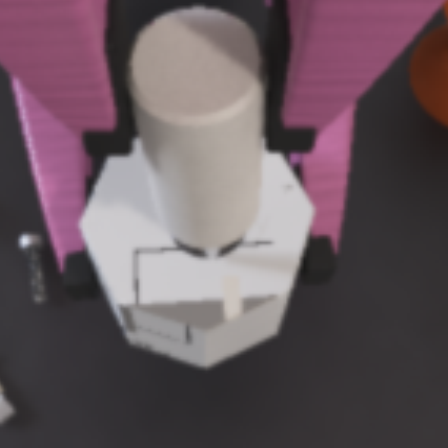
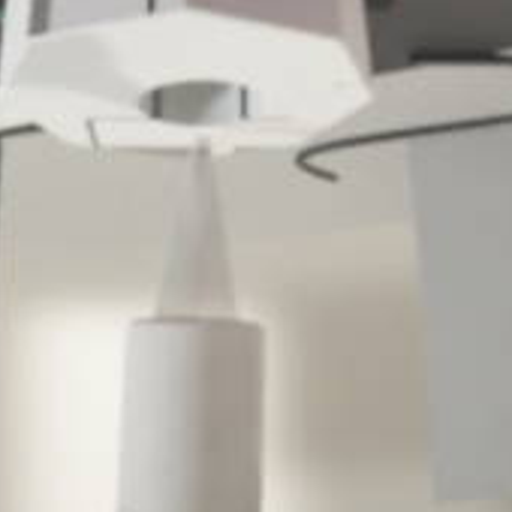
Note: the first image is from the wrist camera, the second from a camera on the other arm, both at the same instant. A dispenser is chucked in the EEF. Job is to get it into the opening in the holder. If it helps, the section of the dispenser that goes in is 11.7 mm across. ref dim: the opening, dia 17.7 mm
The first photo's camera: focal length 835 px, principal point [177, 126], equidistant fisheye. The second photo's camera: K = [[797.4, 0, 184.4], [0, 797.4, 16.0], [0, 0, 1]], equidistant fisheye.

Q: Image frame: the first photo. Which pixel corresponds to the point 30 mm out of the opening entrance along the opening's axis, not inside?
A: [208, 161]
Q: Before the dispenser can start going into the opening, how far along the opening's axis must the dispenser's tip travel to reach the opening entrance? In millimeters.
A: 1.9 mm
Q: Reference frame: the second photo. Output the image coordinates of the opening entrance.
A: [200, 104]
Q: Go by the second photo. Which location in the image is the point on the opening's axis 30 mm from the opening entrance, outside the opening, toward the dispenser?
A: [202, 321]
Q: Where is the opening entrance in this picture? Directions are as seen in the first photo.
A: [208, 221]
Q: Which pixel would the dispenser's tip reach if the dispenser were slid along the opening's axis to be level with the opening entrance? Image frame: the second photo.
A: [202, 125]
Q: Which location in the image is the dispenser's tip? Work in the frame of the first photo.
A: [212, 253]
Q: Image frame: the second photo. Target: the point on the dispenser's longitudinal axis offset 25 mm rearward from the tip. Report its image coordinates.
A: [196, 306]
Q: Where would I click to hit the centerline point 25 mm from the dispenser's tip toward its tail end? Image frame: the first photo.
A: [208, 207]
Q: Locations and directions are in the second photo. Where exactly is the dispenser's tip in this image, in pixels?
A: [202, 137]
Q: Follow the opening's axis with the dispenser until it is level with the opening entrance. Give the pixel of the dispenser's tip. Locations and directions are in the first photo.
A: [212, 256]
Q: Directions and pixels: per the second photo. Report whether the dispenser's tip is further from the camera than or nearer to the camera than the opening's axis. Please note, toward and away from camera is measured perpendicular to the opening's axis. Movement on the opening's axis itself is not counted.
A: Further
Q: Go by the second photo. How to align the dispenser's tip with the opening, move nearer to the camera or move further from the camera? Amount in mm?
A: 8.2 mm nearer
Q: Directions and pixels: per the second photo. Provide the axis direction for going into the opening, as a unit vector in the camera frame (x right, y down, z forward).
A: [0.00, -0.88, 0.47]
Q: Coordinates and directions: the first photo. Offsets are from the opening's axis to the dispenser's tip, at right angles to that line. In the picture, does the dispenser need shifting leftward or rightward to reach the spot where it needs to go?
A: It needs shifting leftward.
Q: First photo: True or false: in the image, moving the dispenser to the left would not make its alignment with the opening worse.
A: True
